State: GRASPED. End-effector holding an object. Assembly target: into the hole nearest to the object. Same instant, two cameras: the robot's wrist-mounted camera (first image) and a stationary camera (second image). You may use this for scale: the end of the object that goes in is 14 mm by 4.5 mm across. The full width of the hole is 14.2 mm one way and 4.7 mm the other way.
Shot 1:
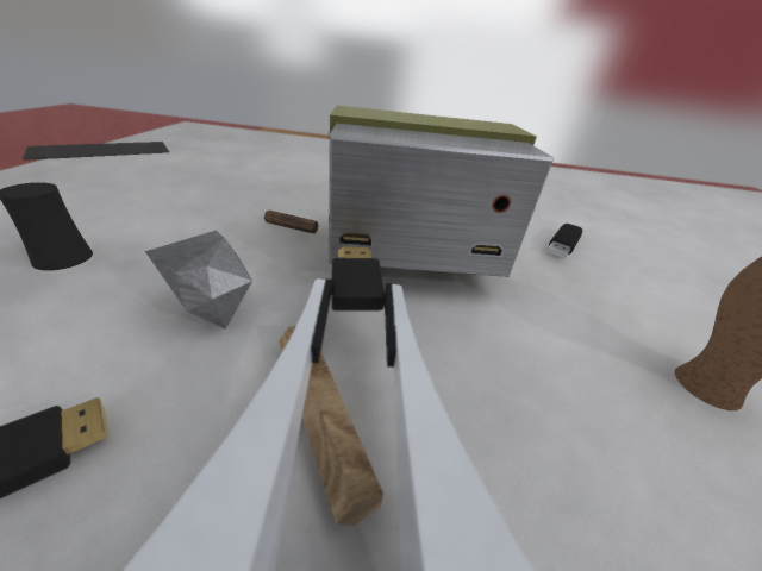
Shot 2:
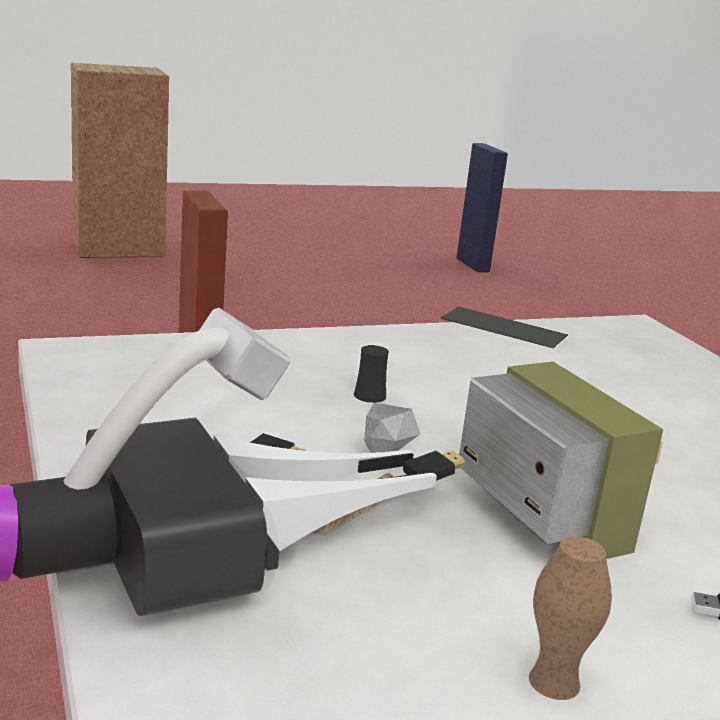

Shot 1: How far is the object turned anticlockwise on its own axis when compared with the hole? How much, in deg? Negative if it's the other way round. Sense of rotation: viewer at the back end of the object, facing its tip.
0
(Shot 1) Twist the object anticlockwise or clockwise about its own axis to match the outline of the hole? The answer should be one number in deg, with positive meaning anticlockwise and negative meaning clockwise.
0
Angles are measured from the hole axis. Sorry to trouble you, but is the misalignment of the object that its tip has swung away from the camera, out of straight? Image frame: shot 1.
No
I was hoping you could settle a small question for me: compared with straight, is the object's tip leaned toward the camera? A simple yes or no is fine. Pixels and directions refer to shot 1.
Yes
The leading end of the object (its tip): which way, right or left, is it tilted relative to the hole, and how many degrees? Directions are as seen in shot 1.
Left, 6°
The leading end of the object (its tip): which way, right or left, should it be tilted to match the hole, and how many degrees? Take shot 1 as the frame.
Right, 6°
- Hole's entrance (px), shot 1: (355, 239)
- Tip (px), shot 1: (354, 250)
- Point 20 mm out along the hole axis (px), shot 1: (353, 262)
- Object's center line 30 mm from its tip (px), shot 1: (358, 301)
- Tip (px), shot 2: (458, 457)
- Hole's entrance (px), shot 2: (470, 453)
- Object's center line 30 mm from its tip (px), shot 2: (415, 473)
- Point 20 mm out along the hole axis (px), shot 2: (441, 458)
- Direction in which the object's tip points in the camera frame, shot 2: [0.84, -0.25, 0.47]
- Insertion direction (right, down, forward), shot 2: [0.89, -0.09, 0.45]
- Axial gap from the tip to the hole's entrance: 8 mm
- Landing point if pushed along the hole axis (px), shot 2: (470, 455)
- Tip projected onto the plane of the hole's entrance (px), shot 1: (355, 241)
